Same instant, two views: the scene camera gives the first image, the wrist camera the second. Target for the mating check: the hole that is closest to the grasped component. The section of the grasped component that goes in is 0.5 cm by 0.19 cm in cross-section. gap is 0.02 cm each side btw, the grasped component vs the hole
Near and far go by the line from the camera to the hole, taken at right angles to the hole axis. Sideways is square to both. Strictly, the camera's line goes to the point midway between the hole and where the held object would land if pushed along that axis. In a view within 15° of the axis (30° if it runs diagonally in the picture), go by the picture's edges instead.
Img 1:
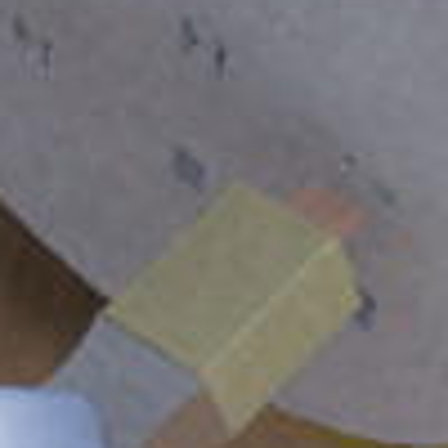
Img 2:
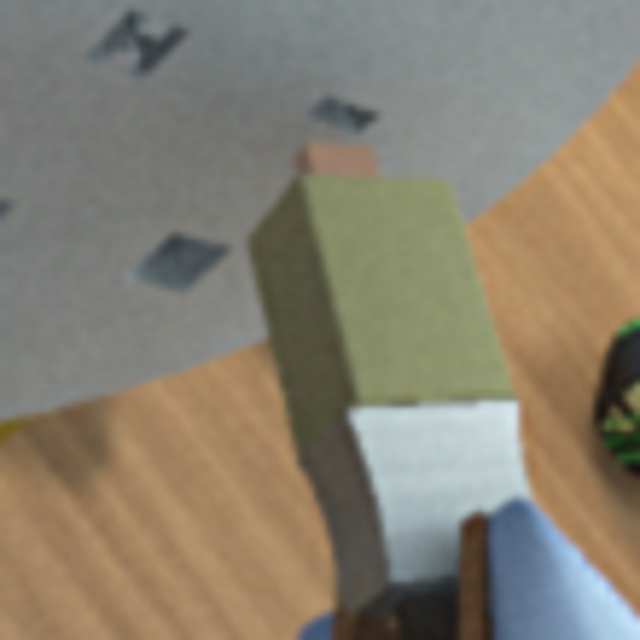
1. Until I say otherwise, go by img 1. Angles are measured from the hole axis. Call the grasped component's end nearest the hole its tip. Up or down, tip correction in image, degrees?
Down 3.2°
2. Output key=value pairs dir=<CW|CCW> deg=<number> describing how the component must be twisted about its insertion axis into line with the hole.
dir=CW deg=19.5
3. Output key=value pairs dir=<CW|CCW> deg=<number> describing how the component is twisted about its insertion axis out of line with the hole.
dir=CCW deg=19.5
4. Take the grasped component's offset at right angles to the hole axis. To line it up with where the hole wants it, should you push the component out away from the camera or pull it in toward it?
Pull in
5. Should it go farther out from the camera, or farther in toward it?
Farther in toward the camera, 1.4 mm.
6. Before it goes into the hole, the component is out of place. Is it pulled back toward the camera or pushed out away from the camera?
Pushed out
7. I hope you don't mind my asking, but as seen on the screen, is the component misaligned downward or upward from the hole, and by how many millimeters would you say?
Upward, 0.6 mm
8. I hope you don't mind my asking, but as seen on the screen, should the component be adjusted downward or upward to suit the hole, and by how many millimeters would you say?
Downward, 0.6 mm
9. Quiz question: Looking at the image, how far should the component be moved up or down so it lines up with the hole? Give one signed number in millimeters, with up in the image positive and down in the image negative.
-0.6 mm
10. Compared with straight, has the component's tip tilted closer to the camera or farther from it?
Closer to the camera.
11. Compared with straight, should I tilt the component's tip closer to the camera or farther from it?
Farther from the camera.
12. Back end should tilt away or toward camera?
toward
